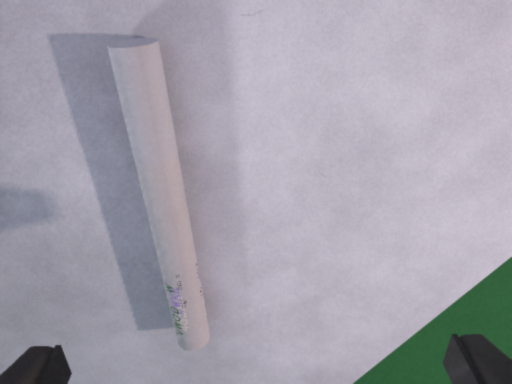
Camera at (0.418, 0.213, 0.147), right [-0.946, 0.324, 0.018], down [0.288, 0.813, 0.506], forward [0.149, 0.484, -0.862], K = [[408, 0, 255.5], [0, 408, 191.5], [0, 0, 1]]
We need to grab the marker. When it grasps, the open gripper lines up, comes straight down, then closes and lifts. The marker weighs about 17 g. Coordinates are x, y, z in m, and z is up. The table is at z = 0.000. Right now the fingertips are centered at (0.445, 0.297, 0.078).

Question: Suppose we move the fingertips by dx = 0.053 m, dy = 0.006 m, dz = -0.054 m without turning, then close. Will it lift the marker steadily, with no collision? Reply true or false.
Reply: false
